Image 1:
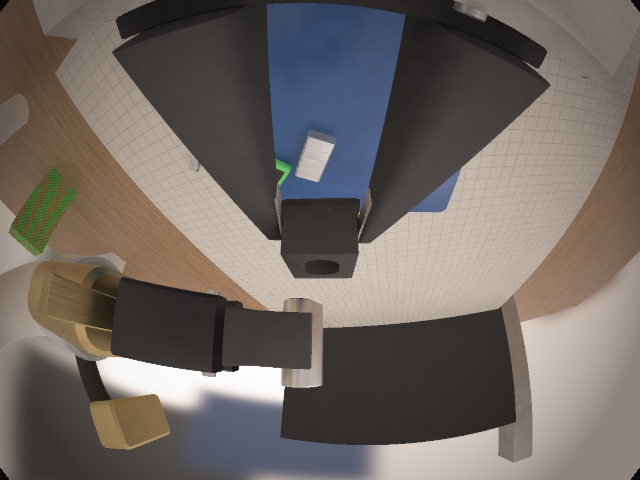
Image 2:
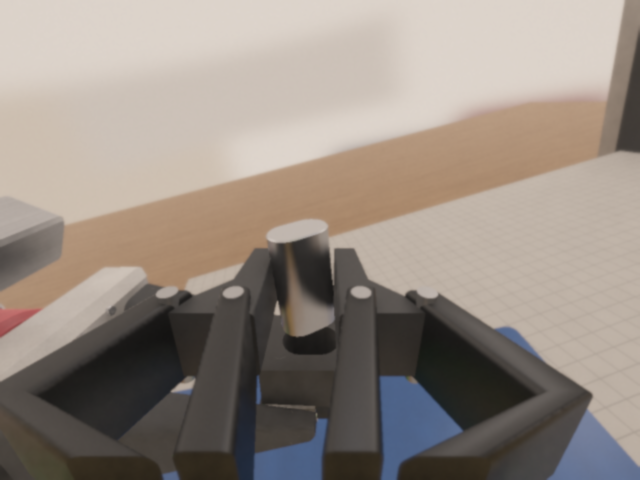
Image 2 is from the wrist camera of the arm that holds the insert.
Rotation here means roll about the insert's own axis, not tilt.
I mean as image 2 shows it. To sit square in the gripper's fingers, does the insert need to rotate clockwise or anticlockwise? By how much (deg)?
Clockwise, 28 degrees

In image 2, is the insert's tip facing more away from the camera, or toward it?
Away

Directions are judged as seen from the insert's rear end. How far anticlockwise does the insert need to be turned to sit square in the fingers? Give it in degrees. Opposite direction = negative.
-28

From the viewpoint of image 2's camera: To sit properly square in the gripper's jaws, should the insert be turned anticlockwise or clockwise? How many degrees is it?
Clockwise, 28 degrees

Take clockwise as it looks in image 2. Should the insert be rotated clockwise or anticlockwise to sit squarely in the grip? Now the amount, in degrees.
Clockwise, 28 degrees
